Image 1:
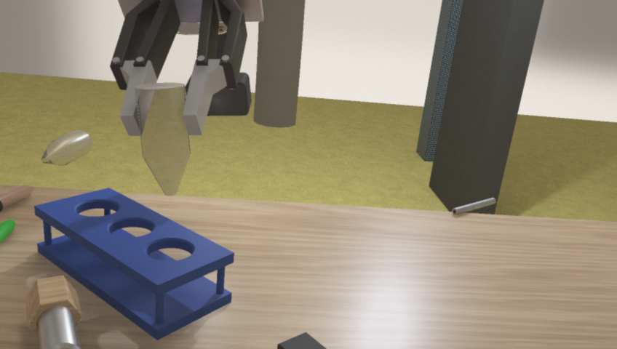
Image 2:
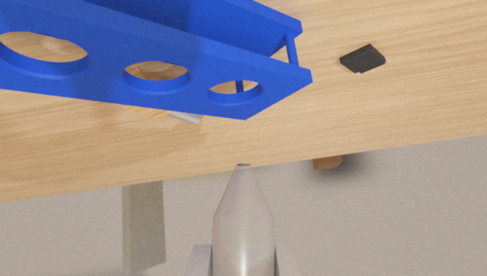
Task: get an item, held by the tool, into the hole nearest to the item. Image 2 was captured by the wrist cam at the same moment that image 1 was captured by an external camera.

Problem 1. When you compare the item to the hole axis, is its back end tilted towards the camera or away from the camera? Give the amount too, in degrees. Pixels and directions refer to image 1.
4° away
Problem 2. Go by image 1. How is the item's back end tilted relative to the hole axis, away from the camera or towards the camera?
Away
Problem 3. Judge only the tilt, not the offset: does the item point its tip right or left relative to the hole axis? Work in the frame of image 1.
Right
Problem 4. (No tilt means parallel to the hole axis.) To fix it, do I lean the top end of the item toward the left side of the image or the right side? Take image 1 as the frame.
Right side
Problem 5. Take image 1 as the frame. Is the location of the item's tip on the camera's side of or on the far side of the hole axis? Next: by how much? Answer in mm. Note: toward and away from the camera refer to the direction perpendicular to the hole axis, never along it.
0 mm
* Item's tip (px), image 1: [170, 194]
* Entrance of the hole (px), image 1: [169, 248]
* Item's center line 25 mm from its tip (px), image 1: [166, 154]
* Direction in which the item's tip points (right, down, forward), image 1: [0.02, 0.96, 0.29]
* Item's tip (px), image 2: [243, 164]
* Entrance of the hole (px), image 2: [234, 94]
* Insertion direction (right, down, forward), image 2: [-0.12, -0.96, 0.27]
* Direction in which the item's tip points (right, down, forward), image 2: [0.00, -0.95, 0.31]
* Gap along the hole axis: 37 mm
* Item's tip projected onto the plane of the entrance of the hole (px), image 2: [234, 94]
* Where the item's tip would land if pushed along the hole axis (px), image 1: [170, 248]
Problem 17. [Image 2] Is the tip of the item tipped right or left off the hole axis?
Right
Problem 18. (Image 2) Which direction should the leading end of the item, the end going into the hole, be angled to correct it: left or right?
left
